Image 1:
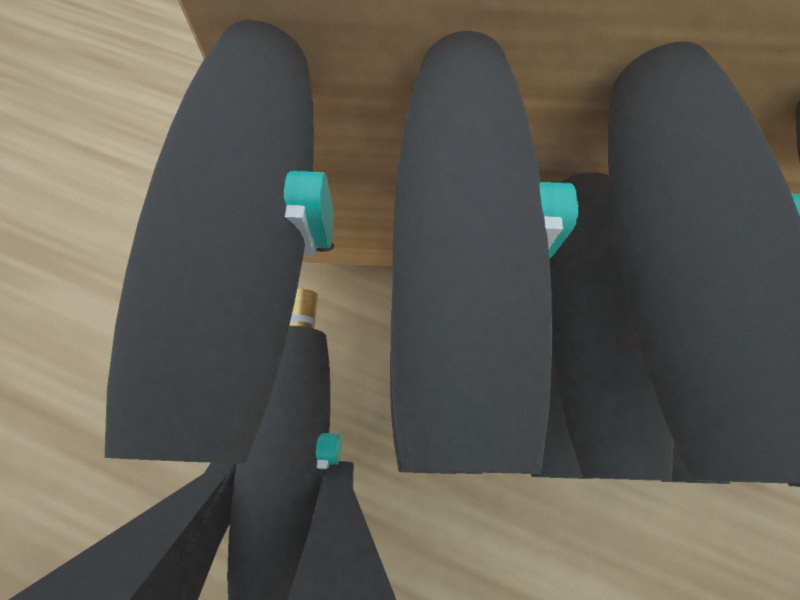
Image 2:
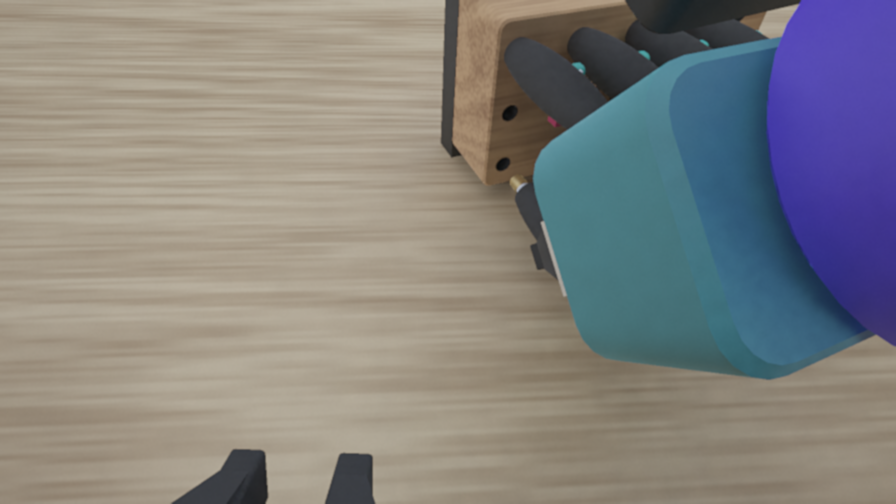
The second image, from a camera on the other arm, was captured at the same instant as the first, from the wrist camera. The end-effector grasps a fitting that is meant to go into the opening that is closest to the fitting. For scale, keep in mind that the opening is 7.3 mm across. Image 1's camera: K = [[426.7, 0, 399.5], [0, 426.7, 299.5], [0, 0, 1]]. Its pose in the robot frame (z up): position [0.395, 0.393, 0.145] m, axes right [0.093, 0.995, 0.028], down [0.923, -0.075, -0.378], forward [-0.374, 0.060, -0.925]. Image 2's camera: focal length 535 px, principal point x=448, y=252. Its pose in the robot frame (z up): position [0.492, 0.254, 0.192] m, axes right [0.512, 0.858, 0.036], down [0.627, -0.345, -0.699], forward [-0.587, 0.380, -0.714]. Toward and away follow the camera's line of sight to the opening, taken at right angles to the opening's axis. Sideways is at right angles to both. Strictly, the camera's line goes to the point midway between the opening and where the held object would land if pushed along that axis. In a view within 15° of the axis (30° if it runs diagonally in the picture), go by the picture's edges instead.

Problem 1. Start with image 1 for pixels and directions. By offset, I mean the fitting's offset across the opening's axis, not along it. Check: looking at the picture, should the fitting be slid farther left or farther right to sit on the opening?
Farther right

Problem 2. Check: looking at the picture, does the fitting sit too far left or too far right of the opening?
Too far left

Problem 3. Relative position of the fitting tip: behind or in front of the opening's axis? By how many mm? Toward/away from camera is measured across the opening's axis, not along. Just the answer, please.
1.6 mm in front

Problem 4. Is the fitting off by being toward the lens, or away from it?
Toward the lens, 1.6 mm.
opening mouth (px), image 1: x=319, y=244
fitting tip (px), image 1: x=304, y=293
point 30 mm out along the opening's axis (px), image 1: x=305, y=360
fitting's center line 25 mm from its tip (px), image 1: x=291, y=401
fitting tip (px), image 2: x=516, y=180
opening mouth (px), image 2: x=503, y=164
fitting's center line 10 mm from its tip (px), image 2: x=527, y=194
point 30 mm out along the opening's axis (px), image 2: x=536, y=205
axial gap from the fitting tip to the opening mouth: 14.5 mm
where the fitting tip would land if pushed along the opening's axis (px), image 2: x=500, y=161
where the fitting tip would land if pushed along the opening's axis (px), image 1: x=311, y=240

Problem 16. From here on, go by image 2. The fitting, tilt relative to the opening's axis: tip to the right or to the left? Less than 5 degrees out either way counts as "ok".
ok
